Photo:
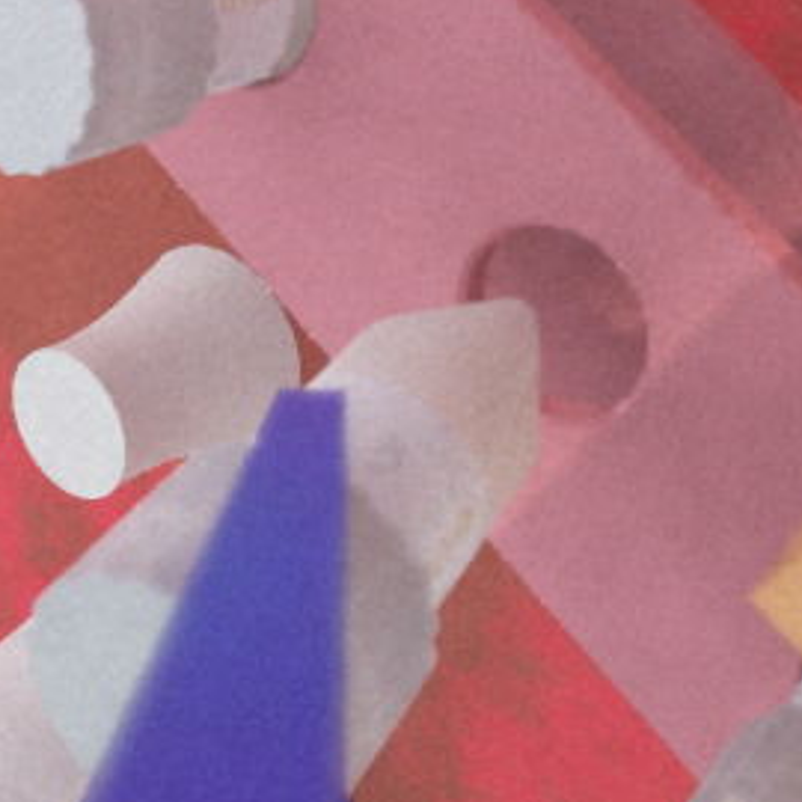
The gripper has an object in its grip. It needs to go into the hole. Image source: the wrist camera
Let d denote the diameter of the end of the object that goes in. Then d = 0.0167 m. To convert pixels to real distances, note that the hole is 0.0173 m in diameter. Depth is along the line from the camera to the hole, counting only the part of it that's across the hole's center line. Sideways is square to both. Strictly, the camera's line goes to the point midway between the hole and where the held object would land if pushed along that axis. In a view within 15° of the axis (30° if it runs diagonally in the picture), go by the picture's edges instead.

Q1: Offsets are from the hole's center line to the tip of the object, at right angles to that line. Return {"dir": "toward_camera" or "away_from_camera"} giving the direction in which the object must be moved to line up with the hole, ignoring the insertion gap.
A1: {"dir": "toward_camera"}
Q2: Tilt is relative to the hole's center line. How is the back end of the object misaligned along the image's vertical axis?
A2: Tilted down
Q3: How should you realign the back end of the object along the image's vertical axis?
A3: Tilt it up
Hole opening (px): [549, 326]
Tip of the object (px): [516, 319]
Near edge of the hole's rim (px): [622, 277]
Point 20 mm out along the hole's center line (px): [416, 419]
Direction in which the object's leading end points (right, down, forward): [0.47, -0.41, 0.78]
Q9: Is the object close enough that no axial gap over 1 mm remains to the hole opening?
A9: Yes
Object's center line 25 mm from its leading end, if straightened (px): [338, 437]
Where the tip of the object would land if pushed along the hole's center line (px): [519, 317]
